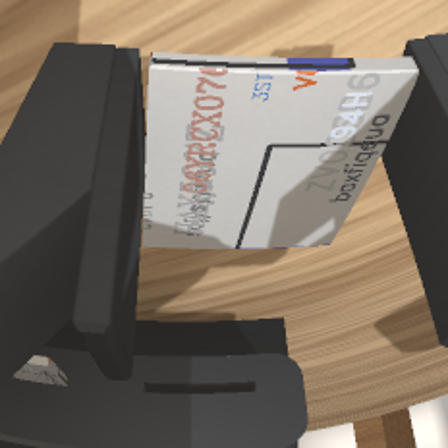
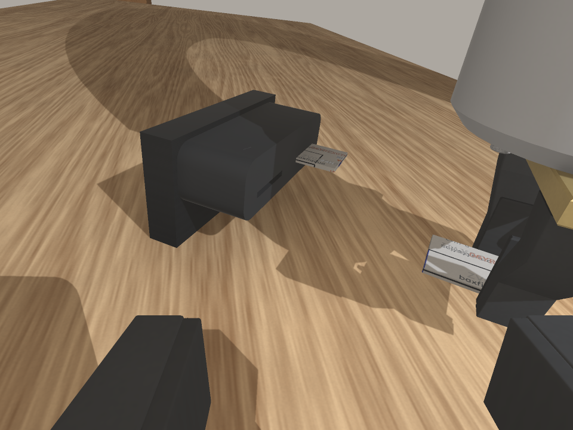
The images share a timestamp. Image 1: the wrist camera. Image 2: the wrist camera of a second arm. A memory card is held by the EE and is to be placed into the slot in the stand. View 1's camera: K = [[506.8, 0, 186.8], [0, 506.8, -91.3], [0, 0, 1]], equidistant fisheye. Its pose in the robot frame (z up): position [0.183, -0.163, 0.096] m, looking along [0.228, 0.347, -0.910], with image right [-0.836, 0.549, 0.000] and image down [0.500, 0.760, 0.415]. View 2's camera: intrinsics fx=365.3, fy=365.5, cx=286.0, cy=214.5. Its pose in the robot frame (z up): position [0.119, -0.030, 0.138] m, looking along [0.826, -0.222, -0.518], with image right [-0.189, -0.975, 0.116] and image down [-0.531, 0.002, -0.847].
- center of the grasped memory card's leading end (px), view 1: (238, 242)
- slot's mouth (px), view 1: (199, 388)
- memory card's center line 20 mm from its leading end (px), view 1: (267, 151)
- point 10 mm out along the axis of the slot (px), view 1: (200, 380)
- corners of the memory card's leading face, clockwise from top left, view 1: (143, 233), (327, 232), (330, 245), (142, 247)
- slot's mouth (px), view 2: (270, 183)
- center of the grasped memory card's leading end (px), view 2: (427, 252)
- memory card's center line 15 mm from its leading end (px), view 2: (471, 267)
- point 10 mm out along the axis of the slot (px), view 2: (292, 190)
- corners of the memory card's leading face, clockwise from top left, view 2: (432, 234), (423, 267), (421, 272), (430, 238)
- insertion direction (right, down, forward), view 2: [-0.92, -0.29, 0.27]
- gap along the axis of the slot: 65 mm
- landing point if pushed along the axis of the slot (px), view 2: (265, 201)
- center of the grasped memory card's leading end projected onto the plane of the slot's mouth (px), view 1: (216, 362)
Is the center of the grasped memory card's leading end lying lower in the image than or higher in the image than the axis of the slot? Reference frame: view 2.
lower
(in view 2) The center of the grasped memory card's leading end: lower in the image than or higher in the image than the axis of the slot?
lower
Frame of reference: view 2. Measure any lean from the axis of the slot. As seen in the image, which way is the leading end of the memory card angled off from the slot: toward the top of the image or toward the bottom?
top
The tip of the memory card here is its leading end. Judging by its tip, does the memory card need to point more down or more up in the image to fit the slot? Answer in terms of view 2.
down
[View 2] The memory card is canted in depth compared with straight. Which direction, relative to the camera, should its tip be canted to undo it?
Toward the camera
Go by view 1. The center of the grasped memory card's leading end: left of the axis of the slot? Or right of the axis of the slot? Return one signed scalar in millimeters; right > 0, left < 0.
4
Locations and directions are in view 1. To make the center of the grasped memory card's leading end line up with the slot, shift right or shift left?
left
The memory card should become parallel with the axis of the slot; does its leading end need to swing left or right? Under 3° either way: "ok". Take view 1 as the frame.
right
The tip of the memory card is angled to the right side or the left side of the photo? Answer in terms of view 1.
It is angled to the left side.
